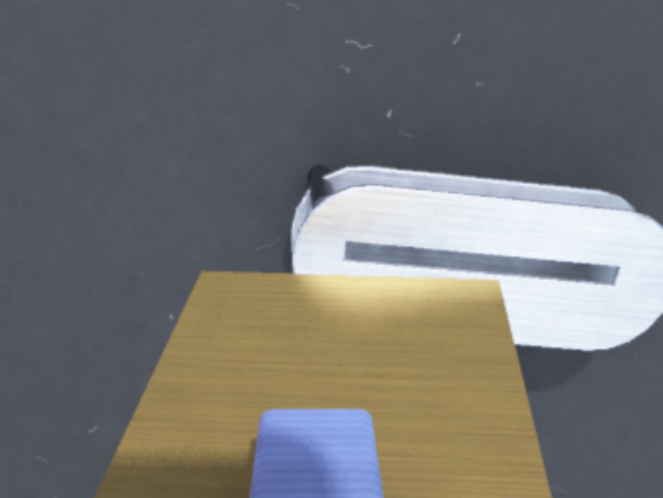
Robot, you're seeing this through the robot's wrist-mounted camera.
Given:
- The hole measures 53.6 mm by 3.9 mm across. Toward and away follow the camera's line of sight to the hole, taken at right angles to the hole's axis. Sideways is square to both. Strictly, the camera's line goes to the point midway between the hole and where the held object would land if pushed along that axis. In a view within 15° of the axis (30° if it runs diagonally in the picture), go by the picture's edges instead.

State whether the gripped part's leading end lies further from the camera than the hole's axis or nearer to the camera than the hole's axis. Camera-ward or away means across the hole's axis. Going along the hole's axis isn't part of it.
nearer
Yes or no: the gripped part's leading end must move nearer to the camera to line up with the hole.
no
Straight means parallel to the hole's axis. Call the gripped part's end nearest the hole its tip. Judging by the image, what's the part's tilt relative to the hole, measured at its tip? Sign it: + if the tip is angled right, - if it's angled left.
9.1°
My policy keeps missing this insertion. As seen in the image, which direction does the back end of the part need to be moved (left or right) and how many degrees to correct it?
Right, 9.1 degrees
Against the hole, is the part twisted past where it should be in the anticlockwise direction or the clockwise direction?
anticlockwise
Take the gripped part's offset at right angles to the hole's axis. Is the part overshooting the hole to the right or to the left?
left
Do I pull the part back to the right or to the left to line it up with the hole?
right
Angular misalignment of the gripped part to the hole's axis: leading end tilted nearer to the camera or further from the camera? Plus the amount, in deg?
1.2° nearer
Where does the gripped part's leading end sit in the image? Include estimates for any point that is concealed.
(348, 281)
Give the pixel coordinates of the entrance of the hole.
(484, 264)
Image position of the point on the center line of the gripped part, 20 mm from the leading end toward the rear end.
(342, 337)
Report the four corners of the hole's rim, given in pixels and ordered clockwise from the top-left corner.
(346, 241), (620, 267), (614, 286), (343, 261)
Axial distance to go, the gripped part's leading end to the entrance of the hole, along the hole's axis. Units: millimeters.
10.2 mm
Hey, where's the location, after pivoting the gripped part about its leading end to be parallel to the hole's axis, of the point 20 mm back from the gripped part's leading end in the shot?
(359, 326)
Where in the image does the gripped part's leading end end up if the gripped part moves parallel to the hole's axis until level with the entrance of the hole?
(344, 262)
